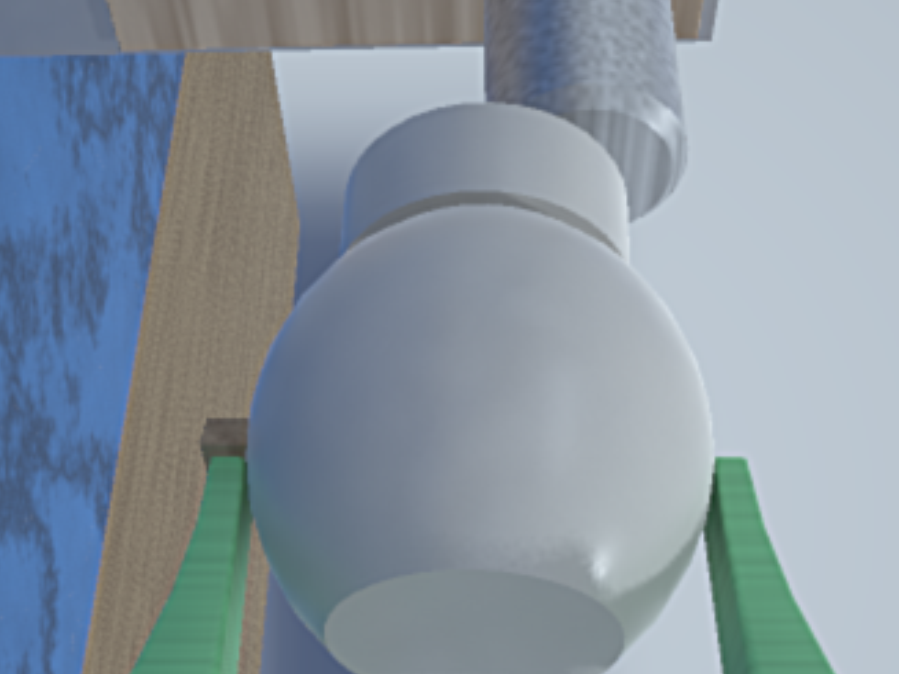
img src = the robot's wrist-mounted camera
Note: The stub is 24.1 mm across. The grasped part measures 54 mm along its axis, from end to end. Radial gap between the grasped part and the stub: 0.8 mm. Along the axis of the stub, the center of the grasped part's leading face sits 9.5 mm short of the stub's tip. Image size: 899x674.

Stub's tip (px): [587, 174]
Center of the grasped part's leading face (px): [485, 209]
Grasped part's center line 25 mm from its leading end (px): [480, 388]
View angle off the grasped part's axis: 46°
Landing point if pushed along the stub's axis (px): [484, 149]
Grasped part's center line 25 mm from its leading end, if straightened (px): [487, 388]
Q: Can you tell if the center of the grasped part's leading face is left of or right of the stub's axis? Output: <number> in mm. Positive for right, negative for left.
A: -11.9
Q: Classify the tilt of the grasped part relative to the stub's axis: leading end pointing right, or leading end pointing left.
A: Right
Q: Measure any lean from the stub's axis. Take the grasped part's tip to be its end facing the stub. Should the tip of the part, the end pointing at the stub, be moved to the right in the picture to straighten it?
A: No
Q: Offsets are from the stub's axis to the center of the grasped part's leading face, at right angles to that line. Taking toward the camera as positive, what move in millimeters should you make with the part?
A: -5.0 mm
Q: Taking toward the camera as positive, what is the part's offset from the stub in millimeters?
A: 5.0 mm
